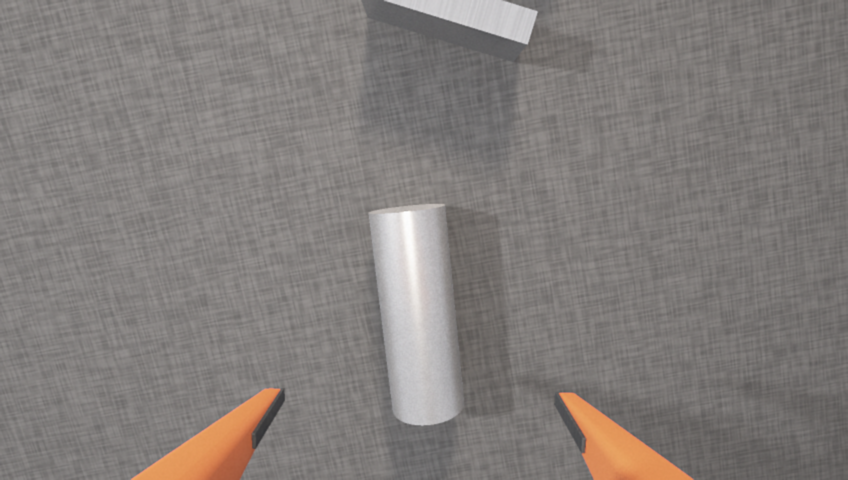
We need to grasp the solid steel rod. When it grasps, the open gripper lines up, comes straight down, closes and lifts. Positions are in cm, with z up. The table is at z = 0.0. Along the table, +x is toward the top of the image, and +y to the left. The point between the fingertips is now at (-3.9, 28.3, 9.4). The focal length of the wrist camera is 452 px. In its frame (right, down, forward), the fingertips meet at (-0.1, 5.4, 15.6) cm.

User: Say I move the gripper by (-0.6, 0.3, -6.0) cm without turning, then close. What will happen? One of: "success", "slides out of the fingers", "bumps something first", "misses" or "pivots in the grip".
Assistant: slides out of the fingers

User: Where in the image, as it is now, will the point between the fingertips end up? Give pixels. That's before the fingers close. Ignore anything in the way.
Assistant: (414, 345)

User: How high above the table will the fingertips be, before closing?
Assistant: 3.4 cm
